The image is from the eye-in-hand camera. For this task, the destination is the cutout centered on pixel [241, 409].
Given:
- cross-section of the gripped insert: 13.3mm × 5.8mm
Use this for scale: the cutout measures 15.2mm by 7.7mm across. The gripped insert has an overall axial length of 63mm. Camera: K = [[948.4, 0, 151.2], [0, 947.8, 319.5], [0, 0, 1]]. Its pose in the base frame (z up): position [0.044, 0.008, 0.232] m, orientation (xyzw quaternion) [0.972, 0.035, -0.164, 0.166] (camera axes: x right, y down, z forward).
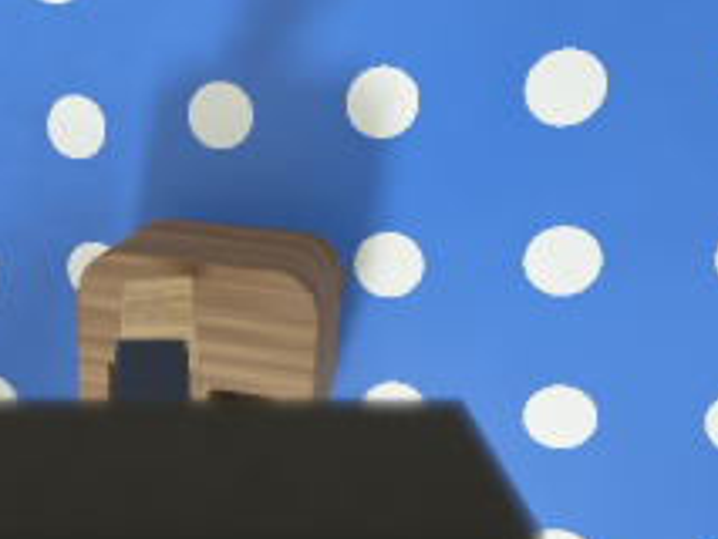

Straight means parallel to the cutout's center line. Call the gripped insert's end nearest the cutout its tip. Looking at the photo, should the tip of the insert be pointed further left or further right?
It should be pointed further right.

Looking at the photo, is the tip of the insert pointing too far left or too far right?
It's pointing too far left.

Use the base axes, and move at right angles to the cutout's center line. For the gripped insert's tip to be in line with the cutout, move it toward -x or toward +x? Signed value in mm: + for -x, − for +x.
-16.7

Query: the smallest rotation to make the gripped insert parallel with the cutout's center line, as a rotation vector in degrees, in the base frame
[-5, -19, 0]

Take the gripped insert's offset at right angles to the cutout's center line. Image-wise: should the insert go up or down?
Down

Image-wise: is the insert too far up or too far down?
Too far up

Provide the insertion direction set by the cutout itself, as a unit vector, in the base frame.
[0.00, 0.00, -1.00]

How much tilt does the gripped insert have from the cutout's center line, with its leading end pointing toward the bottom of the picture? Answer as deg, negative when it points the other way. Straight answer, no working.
-5

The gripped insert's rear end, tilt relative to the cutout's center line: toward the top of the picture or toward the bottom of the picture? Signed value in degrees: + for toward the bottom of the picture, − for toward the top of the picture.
5

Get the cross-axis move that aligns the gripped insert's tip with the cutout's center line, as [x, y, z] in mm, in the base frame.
[16.7, -25.3, 0.0]

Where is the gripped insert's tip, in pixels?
(158, 291)

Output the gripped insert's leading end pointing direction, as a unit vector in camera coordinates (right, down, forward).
[0.00, -0.41, 0.91]

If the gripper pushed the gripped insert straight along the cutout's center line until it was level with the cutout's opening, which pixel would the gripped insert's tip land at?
(167, 284)

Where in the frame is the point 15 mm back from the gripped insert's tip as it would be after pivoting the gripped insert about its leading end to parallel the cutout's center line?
(132, 315)
